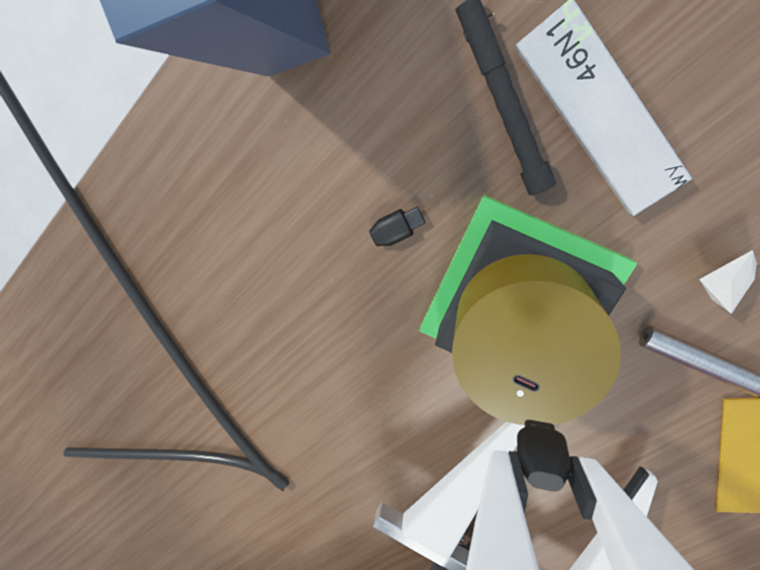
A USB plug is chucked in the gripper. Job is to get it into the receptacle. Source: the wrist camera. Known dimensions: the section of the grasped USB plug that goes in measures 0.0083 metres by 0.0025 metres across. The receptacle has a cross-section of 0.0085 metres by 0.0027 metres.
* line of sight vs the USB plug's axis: 33°
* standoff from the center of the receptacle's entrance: 23.8 mm
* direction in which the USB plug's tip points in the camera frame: [0.24, -0.30, 0.92]
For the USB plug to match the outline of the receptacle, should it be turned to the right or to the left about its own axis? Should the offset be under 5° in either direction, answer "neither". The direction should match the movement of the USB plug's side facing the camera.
right
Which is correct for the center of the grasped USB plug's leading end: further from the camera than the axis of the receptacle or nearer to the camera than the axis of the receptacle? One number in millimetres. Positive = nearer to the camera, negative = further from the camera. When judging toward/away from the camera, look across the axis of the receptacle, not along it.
0.1
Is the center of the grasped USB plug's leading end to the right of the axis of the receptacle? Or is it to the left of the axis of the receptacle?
right
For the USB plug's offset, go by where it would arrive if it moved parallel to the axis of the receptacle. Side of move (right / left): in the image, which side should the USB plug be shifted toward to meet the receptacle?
Left
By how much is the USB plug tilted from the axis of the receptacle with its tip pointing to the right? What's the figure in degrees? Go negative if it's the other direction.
2
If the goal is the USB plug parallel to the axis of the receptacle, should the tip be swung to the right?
no
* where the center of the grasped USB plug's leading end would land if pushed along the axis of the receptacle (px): [531, 382]
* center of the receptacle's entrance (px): [526, 383]
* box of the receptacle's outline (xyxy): [513, 376, 538, 390]
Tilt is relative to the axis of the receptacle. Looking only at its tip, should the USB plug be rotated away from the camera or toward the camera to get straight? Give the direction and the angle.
Toward the camera, 2°
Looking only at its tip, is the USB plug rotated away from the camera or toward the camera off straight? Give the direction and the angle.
Away from the camera, 2°
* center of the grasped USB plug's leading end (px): [539, 424]
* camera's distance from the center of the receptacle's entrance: 17.0 cm
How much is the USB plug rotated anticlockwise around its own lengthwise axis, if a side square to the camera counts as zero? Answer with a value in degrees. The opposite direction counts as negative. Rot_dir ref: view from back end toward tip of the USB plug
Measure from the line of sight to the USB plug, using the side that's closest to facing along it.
-14
